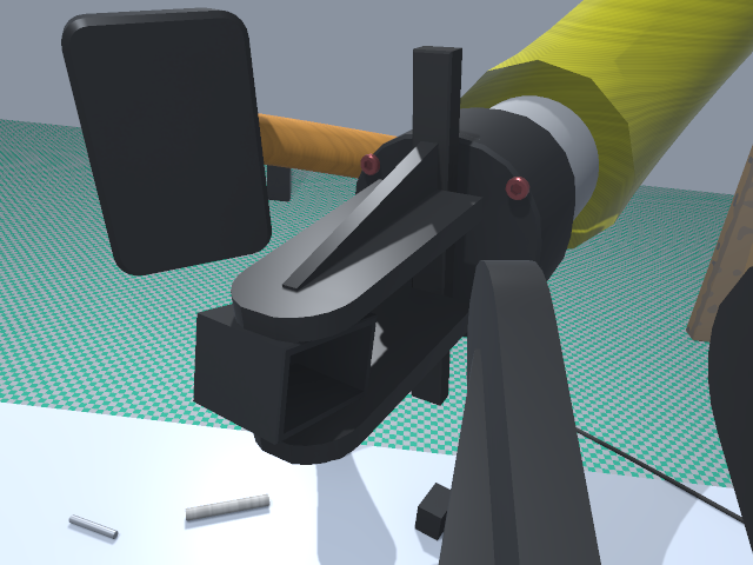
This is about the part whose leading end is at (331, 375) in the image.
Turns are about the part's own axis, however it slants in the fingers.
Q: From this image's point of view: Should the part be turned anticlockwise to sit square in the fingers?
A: Yes

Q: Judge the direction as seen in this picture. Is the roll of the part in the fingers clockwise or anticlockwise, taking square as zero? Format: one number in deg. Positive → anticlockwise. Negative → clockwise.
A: -15
